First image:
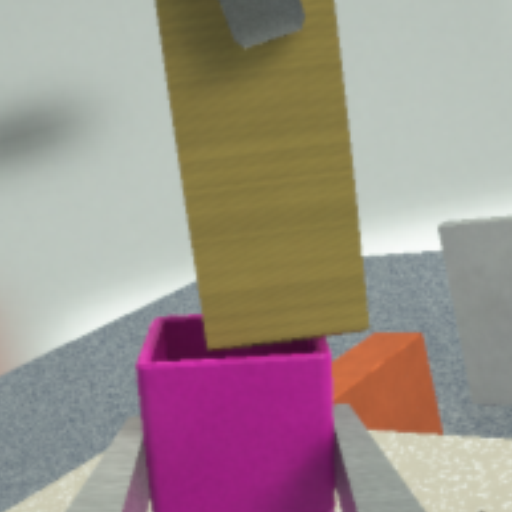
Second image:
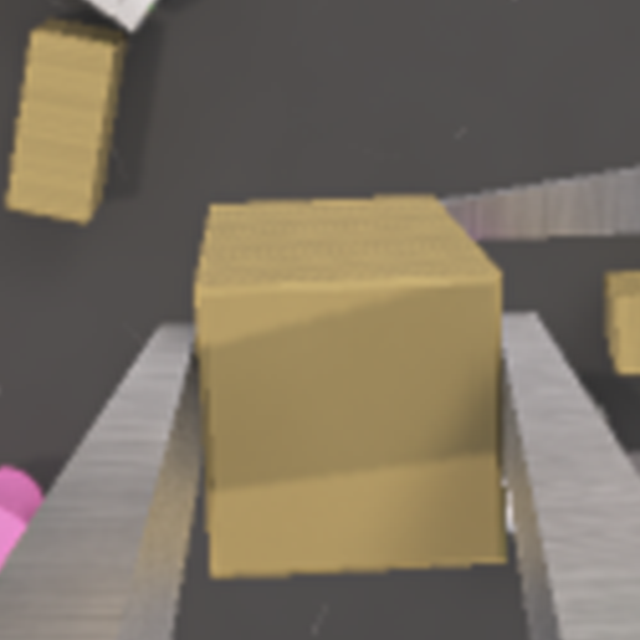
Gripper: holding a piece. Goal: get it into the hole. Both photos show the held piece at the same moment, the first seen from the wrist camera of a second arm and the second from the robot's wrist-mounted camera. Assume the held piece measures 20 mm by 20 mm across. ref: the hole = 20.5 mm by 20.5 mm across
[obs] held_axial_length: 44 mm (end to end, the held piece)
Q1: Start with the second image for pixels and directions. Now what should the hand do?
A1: Tilt the piece's back end 4 deg left and 4 deg toward the top of the picture, pivoting on its tip. Move the piece 1.5 mm right and 6.9 mm toward the bottom of the picture. Then slide it straight in.

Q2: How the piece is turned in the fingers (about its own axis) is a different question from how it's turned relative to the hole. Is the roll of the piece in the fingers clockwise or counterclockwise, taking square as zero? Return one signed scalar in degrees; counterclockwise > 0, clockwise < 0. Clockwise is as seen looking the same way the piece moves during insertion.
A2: 0
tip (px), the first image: [285, 316]
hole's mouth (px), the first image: [233, 333]
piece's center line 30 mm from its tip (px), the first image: [255, 92]
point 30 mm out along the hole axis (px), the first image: [219, 105]
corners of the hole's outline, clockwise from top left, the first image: [163, 318], [305, 309], [317, 351], [148, 361]
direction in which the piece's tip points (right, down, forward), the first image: [0.12, 0.93, 0.34]
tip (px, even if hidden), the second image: [326, 308]
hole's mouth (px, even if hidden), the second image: [343, 380]
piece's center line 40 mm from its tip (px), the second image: [351, 416]
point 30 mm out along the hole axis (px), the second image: [334, 442]
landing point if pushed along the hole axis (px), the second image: [326, 306]
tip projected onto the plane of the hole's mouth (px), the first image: [285, 327]

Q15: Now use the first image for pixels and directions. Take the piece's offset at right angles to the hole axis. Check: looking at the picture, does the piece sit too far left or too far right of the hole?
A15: Too far right

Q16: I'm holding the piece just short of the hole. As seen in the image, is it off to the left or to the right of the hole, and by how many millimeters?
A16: To the right, 6.9 mm
